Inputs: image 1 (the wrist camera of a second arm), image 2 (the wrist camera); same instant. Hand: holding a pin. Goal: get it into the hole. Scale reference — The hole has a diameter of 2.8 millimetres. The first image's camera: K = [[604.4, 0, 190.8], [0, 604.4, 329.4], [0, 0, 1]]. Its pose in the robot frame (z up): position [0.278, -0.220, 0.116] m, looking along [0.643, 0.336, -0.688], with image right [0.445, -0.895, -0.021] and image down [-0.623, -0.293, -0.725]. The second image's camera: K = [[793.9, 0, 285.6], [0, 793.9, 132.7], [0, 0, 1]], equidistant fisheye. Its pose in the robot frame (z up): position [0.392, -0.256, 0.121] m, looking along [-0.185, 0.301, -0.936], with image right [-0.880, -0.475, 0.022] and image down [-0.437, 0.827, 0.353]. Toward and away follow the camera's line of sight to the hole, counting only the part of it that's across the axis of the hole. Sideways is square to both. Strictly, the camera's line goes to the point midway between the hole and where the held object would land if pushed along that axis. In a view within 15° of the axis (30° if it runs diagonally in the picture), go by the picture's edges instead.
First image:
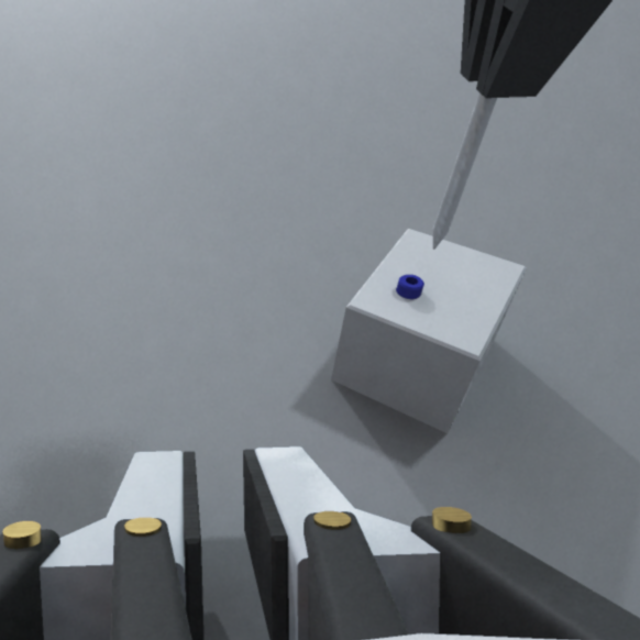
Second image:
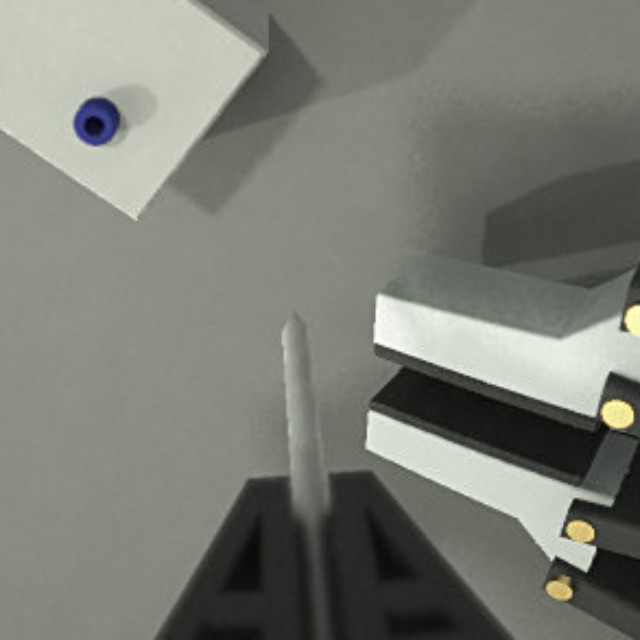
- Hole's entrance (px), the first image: (411, 280)
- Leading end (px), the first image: (433, 248)
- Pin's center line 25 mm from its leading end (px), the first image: (485, 102)
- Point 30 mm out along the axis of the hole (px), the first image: (447, 159)
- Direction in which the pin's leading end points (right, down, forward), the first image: [-0.01, 0.72, 0.70]
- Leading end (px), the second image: (294, 312)
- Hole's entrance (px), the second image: (94, 126)
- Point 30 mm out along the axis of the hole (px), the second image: (30, 238)
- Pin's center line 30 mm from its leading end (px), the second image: (314, 541)
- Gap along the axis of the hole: 26.9 mm
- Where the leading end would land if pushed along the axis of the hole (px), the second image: (287, 196)
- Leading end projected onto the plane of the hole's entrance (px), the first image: (399, 360)
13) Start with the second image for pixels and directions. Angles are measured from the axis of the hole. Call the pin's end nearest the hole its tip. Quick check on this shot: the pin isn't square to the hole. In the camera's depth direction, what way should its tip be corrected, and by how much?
Toward the camera, 2°
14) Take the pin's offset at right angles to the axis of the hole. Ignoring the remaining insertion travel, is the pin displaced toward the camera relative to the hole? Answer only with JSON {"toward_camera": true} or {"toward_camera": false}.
{"toward_camera": false}
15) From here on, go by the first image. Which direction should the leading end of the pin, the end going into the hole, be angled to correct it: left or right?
right
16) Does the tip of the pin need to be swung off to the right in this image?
Yes.
